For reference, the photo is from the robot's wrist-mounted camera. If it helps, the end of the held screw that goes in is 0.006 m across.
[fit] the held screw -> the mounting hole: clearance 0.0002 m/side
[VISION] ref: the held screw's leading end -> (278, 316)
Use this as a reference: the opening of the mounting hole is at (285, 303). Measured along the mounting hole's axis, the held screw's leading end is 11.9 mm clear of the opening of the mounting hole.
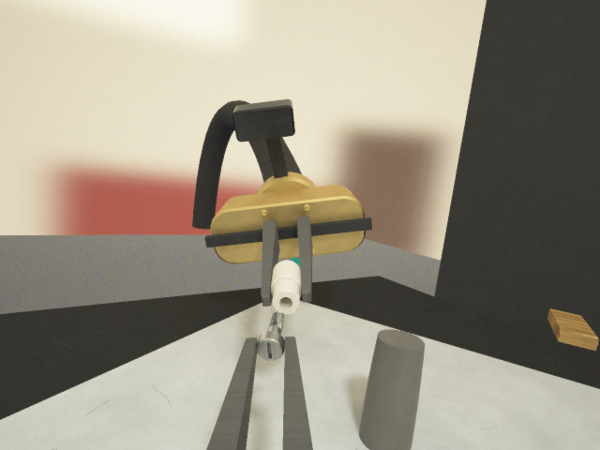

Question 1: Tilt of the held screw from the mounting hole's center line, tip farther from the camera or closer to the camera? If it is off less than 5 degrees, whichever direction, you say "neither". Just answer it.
closer
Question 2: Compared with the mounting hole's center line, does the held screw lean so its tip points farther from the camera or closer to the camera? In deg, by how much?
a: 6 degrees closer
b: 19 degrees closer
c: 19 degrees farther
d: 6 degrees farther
a
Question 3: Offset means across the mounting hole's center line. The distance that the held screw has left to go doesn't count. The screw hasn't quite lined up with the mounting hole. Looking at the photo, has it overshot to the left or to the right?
It has overshot to the left.
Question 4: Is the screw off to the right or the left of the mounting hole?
It's off to the left.
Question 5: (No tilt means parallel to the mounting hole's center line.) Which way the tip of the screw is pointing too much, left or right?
It points too much to the right.
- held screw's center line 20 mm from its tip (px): (270, 345)
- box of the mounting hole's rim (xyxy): [279, 297, 292, 308]
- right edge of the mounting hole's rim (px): (292, 303)
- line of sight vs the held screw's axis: 37 degrees
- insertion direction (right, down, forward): [0.00, -0.28, 0.96]
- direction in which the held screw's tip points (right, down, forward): [0.13, -0.38, 0.92]
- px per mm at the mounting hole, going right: 2.1
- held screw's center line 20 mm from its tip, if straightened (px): (277, 341)
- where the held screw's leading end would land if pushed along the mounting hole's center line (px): (279, 303)
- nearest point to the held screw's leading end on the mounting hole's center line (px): (285, 315)
